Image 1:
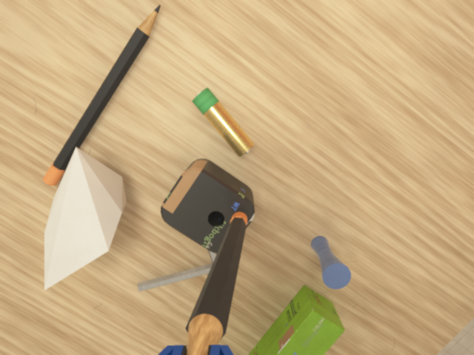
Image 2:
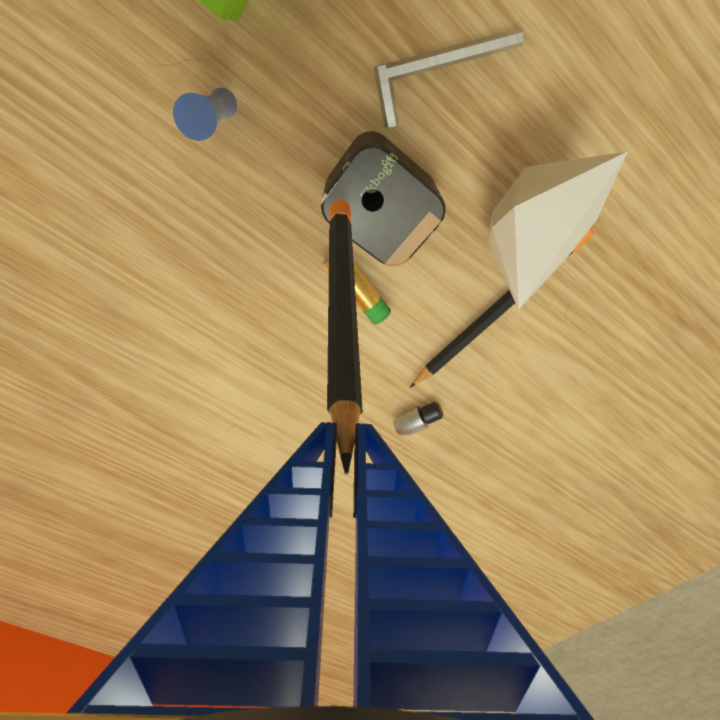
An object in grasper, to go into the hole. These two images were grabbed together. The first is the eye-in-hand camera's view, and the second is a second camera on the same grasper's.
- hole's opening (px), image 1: (216, 219)
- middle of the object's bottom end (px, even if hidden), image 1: (239, 219)
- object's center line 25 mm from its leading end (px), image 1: (236, 229)
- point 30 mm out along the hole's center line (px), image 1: (211, 237)
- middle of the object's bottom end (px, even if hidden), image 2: (340, 208)
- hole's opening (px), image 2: (372, 200)
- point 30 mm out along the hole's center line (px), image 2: (374, 220)
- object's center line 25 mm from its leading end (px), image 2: (340, 234)
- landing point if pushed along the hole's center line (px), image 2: (340, 203)
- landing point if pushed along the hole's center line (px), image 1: (239, 215)

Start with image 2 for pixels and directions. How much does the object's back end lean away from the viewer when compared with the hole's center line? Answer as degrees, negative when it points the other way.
8

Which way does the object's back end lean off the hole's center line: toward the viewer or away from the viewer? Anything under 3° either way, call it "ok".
away

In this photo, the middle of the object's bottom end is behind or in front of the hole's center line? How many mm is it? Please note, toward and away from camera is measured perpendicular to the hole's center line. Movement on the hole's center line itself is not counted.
2.1 mm behind

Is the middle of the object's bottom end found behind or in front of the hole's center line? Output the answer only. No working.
behind

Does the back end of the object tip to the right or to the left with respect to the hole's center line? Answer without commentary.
right

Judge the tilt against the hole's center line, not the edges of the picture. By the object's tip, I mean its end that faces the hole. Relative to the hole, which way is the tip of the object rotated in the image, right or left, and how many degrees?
Left, 3 degrees
